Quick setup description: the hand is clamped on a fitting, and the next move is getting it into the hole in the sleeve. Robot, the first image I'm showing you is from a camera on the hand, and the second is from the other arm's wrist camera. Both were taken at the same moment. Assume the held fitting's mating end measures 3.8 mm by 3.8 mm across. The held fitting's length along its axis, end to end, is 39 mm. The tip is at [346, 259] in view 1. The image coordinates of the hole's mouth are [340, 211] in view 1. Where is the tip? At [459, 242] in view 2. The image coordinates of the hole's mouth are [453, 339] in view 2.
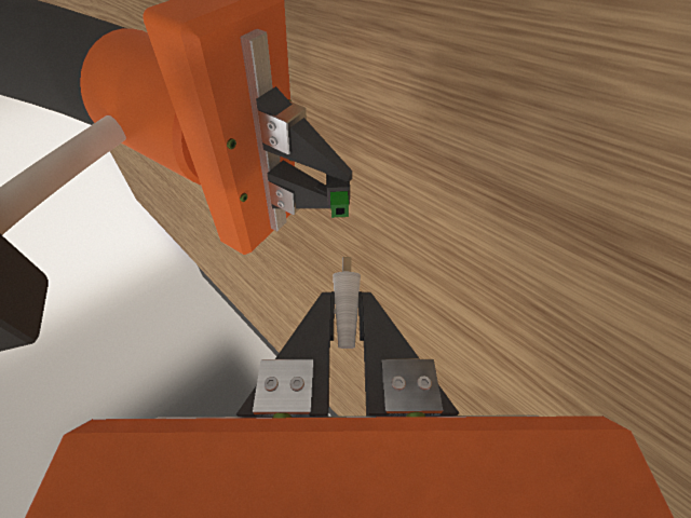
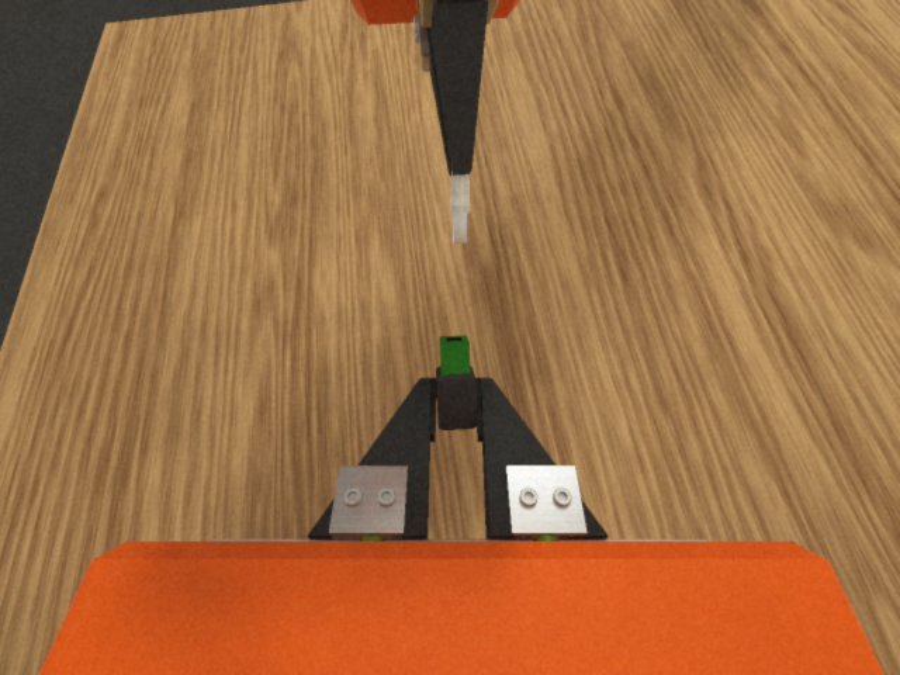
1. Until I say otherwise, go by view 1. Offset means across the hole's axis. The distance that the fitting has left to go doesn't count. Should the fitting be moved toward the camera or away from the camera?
toward the camera
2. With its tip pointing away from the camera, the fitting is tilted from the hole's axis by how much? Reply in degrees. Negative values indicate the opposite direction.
-1
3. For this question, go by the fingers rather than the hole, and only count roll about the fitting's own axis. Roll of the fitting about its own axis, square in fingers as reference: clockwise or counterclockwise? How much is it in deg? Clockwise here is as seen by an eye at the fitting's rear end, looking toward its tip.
Hard to tell from this view: probably between 17° clockwise and 14° counterclockwise. A closer look or another angle would help.
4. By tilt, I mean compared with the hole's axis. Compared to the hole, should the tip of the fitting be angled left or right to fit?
Left.
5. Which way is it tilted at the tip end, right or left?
right
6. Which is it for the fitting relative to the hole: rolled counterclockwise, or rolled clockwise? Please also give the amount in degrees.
Unclear from this view: somewhere between 20° clockwise and 12° counterclockwise. A closer look or another angle would help.
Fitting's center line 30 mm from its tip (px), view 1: [346, 323]
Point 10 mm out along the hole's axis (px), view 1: [341, 226]
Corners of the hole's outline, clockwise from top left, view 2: [445, 337], [460, 337], [462, 340], [446, 341]
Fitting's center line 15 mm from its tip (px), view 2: [460, 184]
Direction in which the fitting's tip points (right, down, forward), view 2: [0.00, 0.95, 0.32]
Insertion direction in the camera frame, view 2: [0.04, 0.97, 0.24]
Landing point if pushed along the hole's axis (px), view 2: [462, 338]
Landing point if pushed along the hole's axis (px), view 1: [342, 215]
